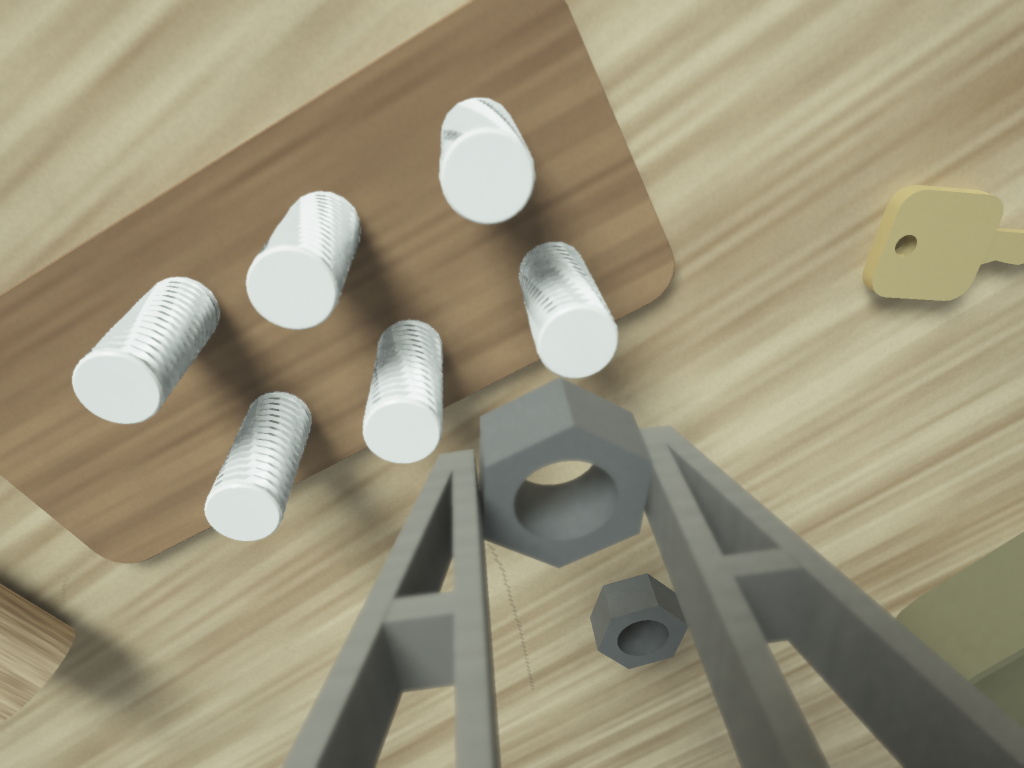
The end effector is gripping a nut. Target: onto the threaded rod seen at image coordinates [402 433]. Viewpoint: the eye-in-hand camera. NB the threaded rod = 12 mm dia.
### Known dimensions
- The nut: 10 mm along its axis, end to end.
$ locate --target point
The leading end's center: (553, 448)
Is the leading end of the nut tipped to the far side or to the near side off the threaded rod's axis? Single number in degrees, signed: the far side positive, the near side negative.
-3

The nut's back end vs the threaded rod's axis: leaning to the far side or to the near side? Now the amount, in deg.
3° to the far side

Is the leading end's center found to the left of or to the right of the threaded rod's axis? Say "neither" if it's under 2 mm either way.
right

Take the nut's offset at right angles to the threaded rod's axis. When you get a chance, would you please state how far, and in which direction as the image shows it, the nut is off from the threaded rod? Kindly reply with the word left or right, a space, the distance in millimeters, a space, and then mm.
right 21 mm

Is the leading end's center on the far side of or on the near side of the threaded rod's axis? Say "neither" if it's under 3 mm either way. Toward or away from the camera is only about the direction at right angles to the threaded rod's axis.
near side

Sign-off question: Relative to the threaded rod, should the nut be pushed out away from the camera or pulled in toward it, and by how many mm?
Out away from the camera, 5 mm
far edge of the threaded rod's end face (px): (406, 464)
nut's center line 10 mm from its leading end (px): (565, 501)
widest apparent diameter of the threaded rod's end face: 78 px
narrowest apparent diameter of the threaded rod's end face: 64 px
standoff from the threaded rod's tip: 13 mm
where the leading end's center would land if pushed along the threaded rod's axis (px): (541, 395)
